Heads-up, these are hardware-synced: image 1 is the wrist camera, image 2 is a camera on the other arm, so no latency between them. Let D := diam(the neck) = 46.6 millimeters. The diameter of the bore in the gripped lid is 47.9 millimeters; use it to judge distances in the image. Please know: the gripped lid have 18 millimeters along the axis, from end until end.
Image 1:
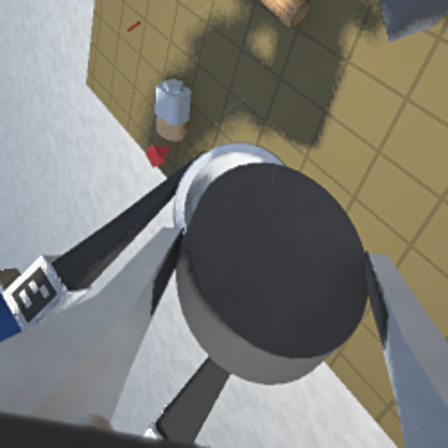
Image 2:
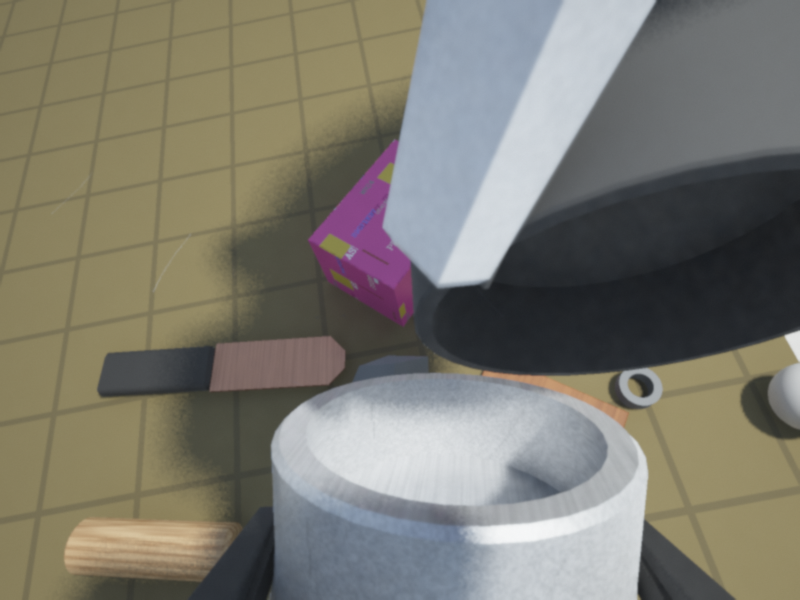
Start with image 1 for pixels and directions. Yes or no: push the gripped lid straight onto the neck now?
No. Swing the gripped lid's tail end 21° to the left and 26° toward the bottom of the picture, pivoting on its leading end. Move the gripped lid 9.2 mm to the left and 19.8 mm toward the top of the picture. Then slide it straight on.

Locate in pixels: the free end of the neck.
[236, 206]

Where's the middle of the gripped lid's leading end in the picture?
[261, 272]

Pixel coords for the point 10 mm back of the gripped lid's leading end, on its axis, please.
[273, 256]

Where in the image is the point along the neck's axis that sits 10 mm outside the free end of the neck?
[234, 203]

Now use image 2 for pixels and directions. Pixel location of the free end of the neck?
[452, 423]

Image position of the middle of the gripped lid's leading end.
[646, 311]

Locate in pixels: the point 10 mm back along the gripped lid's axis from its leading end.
[625, 235]

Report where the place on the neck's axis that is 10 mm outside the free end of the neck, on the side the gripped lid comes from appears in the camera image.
[454, 350]

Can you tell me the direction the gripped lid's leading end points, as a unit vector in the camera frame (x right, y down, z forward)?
[0.04, 0.91, -0.41]

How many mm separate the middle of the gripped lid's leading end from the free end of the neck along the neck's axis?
16.7 mm

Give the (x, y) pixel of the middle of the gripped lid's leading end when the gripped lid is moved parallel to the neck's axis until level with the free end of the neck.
[633, 451]

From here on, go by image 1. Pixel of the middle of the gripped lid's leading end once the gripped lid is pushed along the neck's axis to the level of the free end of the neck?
[262, 271]

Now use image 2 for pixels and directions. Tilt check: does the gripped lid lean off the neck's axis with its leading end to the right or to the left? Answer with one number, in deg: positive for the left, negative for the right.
-12
